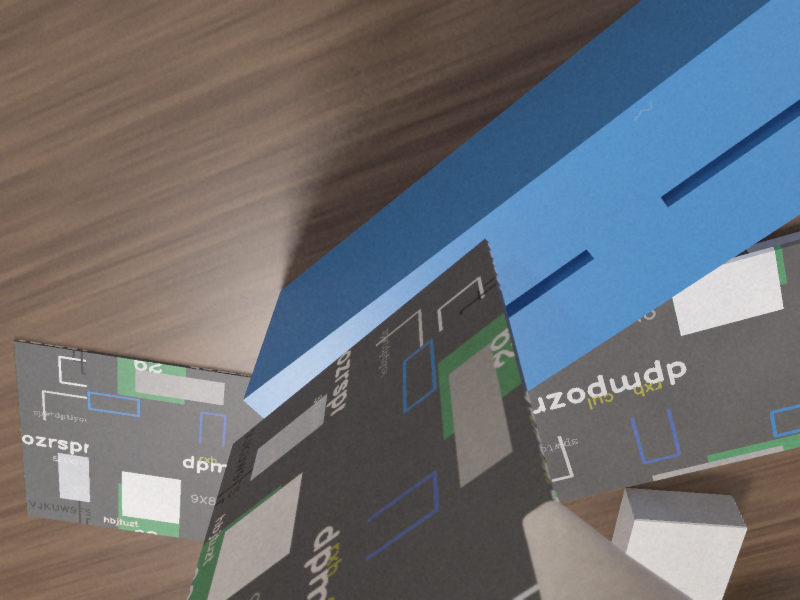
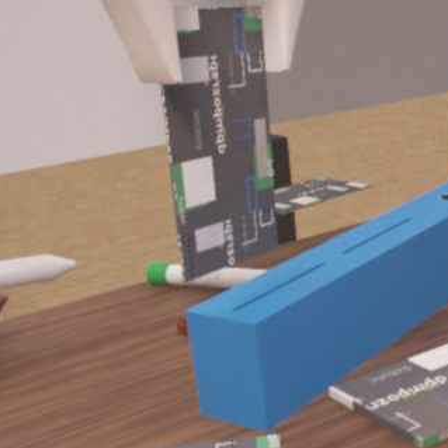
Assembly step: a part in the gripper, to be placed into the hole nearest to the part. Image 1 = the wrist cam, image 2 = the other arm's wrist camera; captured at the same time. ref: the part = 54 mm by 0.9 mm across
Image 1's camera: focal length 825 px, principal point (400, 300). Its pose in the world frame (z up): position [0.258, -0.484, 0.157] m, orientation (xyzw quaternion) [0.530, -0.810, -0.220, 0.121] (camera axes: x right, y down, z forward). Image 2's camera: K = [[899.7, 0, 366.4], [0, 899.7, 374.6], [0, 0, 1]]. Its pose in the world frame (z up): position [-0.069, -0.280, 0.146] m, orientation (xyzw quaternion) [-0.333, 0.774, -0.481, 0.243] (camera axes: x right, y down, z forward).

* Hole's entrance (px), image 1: (453, 350)
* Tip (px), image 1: (353, 348)
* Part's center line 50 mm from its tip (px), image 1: (329, 596)
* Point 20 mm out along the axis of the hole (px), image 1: (455, 423)
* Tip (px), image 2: (233, 264)
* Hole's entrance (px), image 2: (282, 285)
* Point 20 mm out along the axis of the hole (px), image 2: (276, 231)
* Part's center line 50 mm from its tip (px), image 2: (220, 121)
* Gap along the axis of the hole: 9 mm
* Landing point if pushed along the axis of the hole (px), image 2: (236, 287)
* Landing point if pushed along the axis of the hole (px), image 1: (357, 320)
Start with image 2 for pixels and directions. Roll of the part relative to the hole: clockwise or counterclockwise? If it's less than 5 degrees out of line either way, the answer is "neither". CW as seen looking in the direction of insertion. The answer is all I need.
neither
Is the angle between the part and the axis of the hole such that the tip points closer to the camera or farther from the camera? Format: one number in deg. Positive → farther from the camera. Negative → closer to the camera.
-3
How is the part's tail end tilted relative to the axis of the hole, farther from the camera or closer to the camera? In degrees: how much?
Farther, 3 degrees
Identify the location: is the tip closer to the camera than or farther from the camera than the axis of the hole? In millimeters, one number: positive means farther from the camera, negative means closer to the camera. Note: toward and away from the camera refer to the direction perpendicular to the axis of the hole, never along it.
3
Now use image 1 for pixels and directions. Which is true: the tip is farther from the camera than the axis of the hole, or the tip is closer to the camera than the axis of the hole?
Closer
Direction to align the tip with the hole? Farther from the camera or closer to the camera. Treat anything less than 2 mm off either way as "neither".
Farther
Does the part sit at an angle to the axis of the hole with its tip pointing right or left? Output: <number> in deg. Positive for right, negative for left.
-2
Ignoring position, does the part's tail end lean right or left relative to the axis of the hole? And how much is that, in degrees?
Right, 2 degrees
